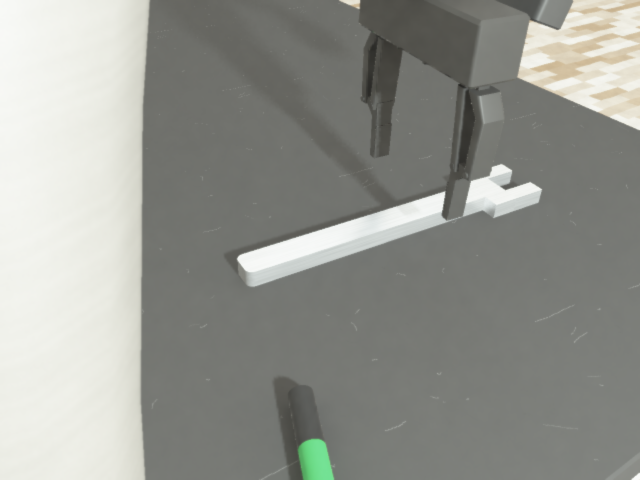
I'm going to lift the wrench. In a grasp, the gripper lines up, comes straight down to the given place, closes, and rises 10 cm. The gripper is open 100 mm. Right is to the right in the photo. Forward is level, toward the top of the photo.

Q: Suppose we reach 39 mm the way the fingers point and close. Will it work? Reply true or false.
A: true
